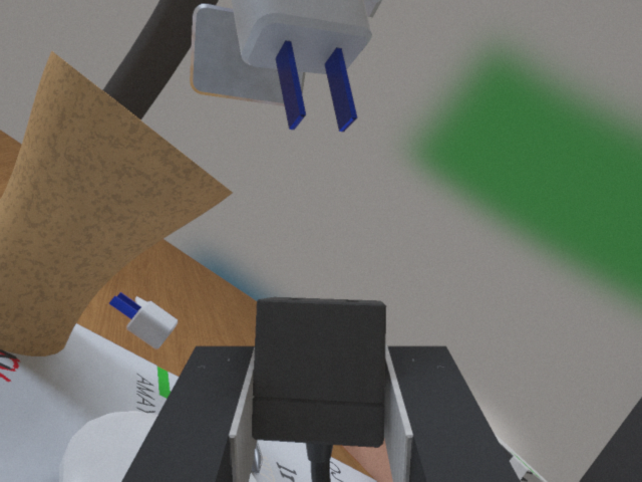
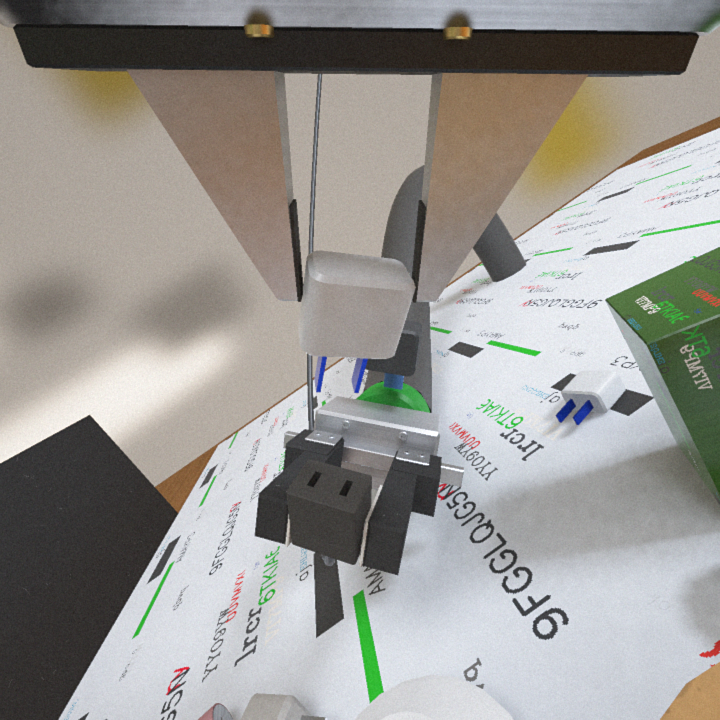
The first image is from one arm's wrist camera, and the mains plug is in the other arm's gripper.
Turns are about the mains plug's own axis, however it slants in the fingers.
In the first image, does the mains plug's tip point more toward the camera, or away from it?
Toward
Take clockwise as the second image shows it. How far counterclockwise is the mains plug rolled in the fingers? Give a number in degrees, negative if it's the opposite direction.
10
